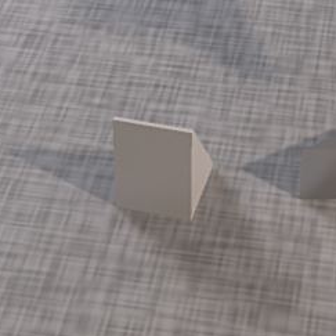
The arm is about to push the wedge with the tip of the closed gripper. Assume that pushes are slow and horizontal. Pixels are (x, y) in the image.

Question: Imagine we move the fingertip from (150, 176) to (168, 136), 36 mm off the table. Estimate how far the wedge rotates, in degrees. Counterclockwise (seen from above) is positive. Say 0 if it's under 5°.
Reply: 36
